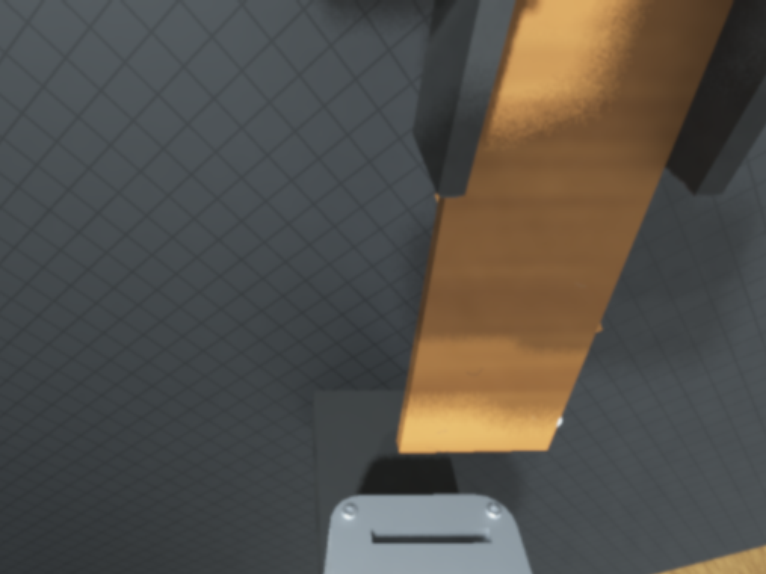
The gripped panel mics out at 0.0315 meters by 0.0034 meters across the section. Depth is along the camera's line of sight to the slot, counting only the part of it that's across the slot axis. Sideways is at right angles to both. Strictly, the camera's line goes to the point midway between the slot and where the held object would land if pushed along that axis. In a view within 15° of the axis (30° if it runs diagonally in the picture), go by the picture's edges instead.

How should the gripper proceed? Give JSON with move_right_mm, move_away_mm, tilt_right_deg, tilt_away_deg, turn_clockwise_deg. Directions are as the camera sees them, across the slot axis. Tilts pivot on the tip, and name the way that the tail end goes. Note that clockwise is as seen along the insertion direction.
{"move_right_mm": -0.6, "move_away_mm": 1.2, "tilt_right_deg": 4, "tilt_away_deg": -7, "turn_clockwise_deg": 1}
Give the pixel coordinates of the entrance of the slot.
[430, 535]
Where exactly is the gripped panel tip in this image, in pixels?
[471, 446]
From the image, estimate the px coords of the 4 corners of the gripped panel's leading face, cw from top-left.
[396, 441], [540, 438], [546, 450], [399, 453]
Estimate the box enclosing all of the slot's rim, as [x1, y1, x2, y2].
[370, 527, 492, 544]
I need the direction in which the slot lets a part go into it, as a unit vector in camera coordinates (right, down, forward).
[-0.01, 0.69, 0.72]
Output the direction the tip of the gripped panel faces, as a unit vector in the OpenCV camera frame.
[-0.01, 0.79, 0.61]
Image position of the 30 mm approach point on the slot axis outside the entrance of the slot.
[455, 476]
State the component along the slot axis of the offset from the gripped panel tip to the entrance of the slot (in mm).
44
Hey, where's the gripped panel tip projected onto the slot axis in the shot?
[469, 440]
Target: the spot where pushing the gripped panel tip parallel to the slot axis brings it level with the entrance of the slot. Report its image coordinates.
[431, 540]
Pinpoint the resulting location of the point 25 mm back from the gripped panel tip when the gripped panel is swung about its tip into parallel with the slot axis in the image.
[504, 365]
